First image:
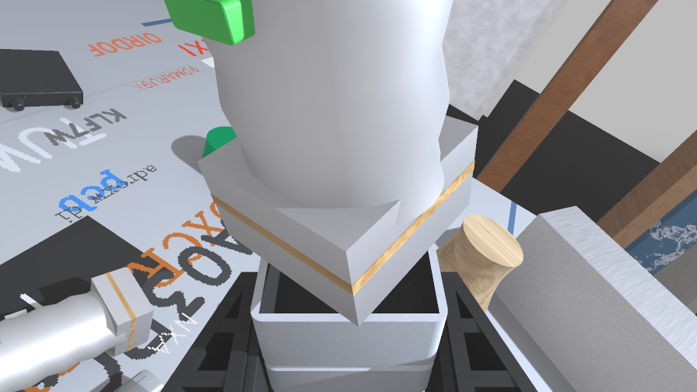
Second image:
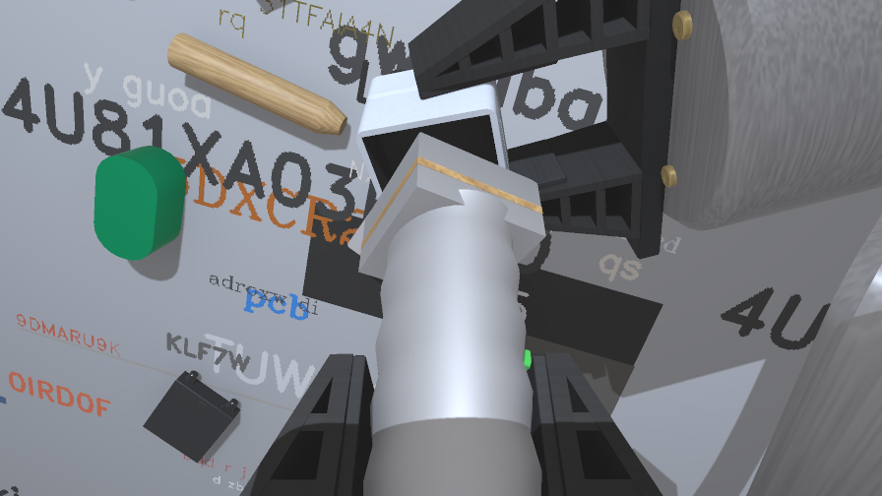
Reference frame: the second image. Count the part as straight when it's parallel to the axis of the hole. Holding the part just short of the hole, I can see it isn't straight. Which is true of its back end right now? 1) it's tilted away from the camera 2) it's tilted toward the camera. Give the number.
1
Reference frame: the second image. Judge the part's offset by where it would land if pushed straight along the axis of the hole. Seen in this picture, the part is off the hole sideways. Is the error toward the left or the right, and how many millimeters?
Toward the right, 2.0 mm
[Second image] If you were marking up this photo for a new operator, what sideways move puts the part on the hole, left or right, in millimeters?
Left, 2.0 mm
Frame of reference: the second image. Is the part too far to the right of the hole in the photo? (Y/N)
Y
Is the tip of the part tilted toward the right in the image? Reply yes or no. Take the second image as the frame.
no
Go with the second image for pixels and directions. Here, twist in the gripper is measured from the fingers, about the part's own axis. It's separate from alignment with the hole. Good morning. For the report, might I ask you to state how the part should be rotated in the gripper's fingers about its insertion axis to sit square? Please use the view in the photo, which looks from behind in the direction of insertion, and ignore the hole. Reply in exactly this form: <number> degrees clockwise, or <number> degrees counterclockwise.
29.0 degrees counterclockwise
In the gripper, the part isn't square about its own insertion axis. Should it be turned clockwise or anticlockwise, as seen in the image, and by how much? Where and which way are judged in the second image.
anticlockwise, 29.0°
